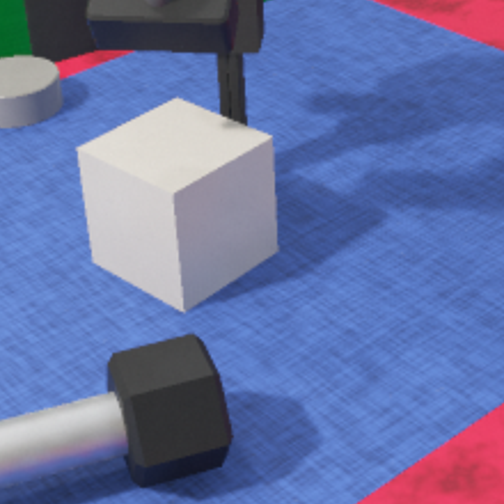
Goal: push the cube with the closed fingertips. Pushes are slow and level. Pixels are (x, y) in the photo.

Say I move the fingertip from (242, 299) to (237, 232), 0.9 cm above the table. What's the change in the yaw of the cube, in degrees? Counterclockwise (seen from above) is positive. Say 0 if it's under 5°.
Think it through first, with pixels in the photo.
In the photo, it goes mostly up.
The center of mass is at (180, 201). Projected to the push's height, it's at (183, 240).
The push's line passes right of the center of mass.
Pushing up, right of the center of mass, turns it counterclockwise.
Answer: 31
